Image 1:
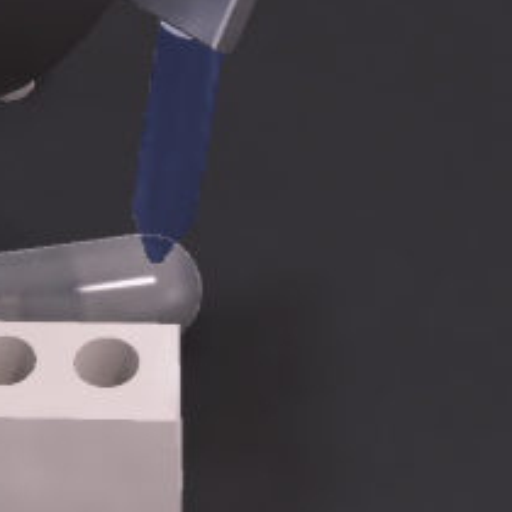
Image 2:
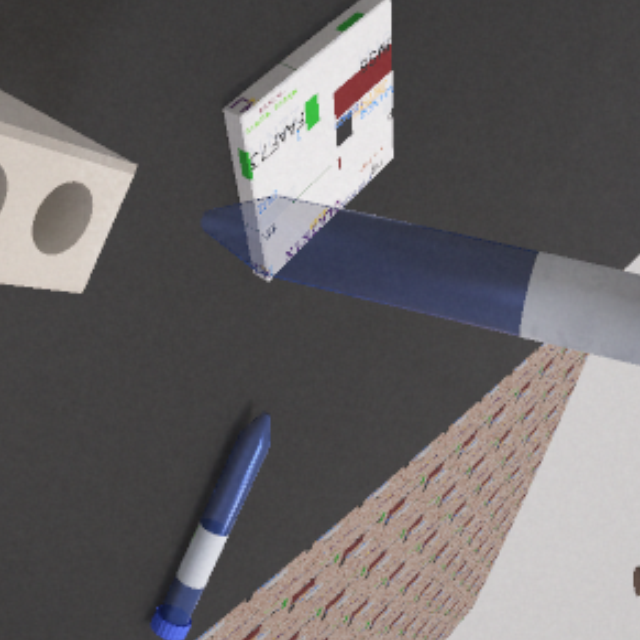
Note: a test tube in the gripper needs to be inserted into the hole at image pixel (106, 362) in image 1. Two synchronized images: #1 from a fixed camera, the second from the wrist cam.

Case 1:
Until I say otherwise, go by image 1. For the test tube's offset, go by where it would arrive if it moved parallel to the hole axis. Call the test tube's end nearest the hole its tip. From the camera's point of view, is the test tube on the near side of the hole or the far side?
The far side.
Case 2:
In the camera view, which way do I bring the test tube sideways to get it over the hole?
To the left
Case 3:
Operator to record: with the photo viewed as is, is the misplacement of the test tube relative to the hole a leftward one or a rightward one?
Rightward
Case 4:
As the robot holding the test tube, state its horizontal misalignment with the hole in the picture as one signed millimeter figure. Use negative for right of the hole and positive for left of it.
-10.1 mm
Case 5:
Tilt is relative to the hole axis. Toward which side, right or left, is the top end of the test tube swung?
right
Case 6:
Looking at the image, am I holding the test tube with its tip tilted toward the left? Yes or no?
Yes
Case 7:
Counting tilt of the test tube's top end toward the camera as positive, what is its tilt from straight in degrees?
-14°
